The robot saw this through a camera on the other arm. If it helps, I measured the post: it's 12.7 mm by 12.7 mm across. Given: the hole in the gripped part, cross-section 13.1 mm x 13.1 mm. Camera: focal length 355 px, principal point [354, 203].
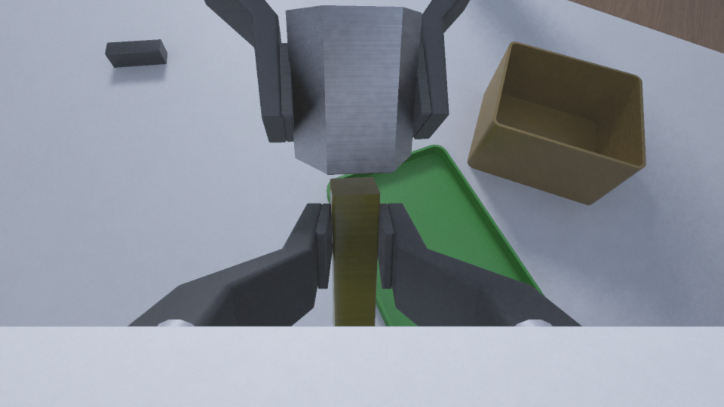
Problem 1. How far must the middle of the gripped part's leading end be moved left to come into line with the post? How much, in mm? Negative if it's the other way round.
0
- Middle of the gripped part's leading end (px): [354, 157]
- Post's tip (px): [353, 185]
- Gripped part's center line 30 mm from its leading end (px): [354, 31]
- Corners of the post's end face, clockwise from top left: [329, 178], [373, 177], [381, 193], [332, 195]
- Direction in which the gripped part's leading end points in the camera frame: [-0.01, 0.91, 0.41]
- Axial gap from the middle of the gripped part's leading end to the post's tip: 8 mm
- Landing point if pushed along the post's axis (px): [353, 185]
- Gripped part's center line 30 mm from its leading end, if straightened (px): [354, 31]
